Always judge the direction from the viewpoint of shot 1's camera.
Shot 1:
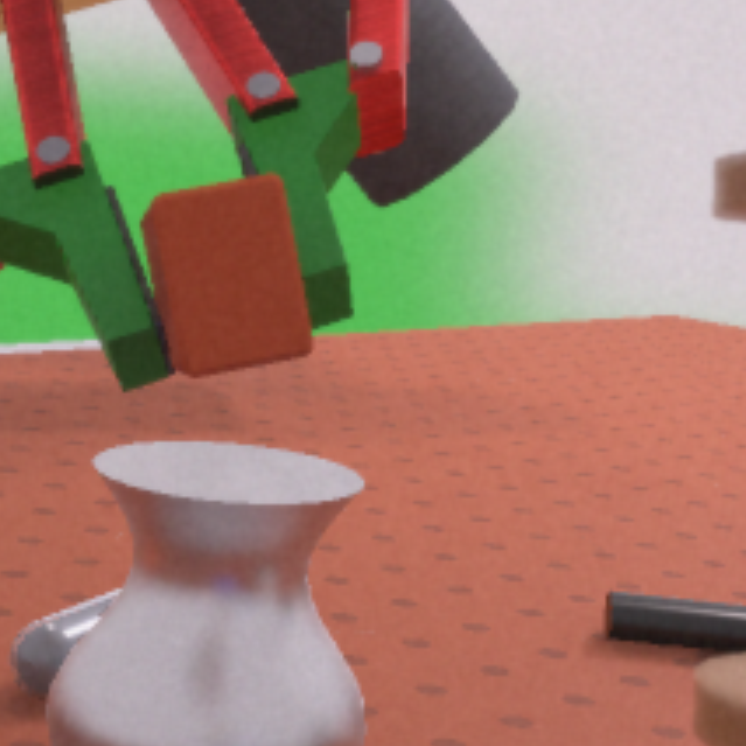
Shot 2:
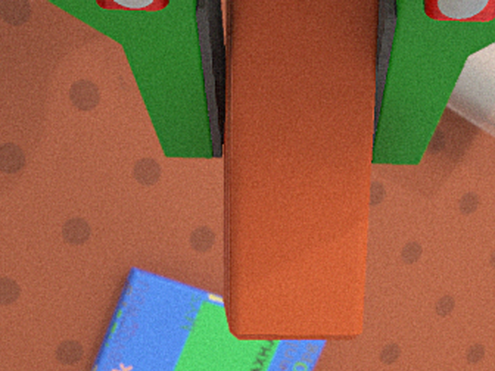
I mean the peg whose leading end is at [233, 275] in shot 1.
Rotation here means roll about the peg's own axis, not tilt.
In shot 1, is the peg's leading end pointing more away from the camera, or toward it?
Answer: Toward
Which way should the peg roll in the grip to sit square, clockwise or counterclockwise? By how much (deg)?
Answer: Counterclockwise, 7°
